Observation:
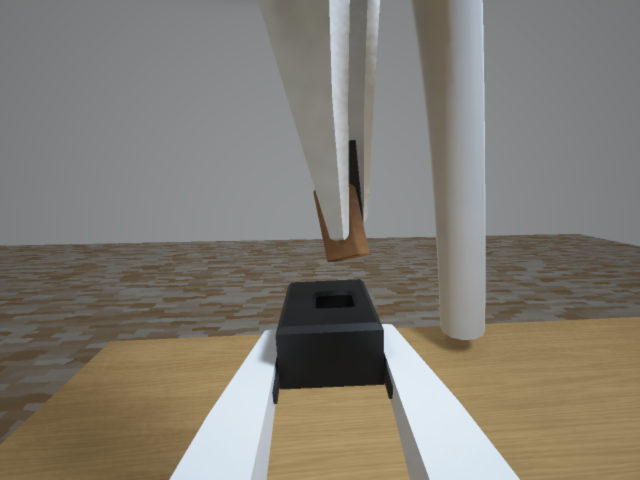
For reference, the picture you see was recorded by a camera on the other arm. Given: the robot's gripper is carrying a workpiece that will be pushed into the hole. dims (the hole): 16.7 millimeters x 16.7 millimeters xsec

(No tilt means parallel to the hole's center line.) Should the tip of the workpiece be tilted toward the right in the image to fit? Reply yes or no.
no
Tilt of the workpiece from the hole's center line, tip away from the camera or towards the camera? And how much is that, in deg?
18 deg towards
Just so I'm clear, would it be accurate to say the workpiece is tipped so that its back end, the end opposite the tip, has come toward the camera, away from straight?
No
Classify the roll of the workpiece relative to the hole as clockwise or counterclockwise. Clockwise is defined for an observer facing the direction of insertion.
clockwise
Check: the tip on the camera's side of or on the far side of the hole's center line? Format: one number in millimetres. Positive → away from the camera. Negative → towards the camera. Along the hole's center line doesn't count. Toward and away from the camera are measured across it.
3.2
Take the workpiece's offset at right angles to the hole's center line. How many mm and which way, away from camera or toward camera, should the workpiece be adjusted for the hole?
3.2 mm toward the camera.
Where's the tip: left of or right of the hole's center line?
right
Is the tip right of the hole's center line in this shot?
yes
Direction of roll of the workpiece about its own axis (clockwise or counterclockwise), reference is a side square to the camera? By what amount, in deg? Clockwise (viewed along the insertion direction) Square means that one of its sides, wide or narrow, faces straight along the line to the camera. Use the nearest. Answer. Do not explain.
17 deg clockwise
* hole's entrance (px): [334, 298]
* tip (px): [349, 258]
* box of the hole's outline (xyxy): [315, 291, 355, 307]
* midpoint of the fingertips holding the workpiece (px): [351, 229]
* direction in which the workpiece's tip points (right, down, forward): [0.20, 0.97, -0.12]
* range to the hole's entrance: 14.6 cm
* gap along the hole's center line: 17.3 mm
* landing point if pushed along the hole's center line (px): [350, 295]
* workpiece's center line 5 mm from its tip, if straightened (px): [348, 247]
